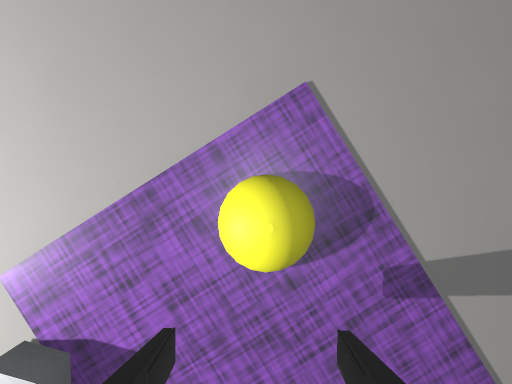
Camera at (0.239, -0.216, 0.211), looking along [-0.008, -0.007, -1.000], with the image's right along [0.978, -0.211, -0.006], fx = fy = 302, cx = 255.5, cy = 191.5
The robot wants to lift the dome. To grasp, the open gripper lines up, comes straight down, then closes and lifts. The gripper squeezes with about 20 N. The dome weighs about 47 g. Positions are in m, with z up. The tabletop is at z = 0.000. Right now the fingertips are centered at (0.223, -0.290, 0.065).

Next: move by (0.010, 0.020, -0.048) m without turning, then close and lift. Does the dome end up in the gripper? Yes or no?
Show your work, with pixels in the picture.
Open fingertips: (205, 272) and (326, 273)
Their height above the table: 0.017 m
Way in: clear.
The fingers overlap it by 0.008 m from their tips.
They meet a corner or a slope.
That's too steep for friction to hold.
Answer: No
